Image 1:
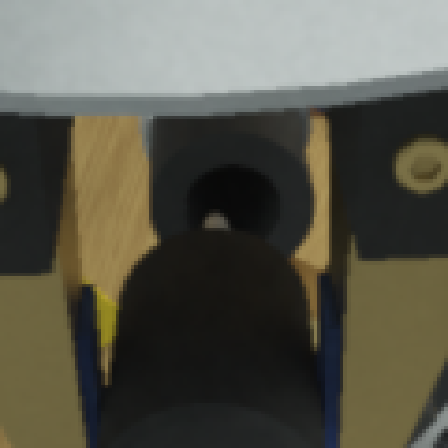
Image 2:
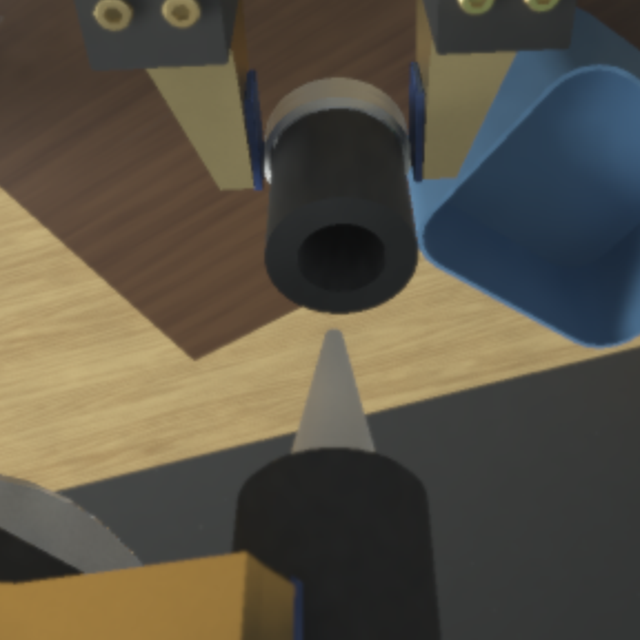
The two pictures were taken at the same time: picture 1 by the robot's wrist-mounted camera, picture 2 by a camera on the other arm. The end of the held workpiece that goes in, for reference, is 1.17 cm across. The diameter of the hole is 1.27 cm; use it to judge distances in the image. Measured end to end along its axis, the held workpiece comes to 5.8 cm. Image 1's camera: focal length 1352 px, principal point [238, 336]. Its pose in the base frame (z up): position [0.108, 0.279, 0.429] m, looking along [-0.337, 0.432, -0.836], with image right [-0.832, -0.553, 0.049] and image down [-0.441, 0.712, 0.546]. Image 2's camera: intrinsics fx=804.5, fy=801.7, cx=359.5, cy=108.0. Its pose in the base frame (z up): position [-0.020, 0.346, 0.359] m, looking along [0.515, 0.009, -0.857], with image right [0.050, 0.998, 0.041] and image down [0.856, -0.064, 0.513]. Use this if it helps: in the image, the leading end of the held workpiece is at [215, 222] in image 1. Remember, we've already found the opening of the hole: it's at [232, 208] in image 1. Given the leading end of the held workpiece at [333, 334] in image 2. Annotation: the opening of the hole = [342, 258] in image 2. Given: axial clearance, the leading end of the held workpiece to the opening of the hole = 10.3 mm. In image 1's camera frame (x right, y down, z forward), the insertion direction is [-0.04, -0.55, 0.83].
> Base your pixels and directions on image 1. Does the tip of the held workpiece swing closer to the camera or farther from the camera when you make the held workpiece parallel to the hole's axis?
Closer
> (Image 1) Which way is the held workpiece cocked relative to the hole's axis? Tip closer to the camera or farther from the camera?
Farther
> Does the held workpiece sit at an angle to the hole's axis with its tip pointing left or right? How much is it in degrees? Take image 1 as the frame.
Right, 2°
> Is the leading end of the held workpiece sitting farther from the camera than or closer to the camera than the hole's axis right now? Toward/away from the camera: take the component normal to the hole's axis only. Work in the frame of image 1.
Closer
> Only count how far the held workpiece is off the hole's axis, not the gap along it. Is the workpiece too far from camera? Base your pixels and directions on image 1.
No
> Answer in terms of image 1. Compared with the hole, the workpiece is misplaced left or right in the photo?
Left
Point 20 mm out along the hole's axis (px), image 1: [239, 289]
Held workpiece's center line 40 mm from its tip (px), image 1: [212, 399]
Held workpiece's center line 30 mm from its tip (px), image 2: [332, 569]
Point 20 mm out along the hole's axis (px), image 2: [347, 370]
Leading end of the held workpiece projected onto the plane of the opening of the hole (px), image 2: [332, 280]
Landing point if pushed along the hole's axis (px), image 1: [213, 184]
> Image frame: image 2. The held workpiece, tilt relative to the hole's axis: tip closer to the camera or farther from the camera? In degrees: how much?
Closer, 4°
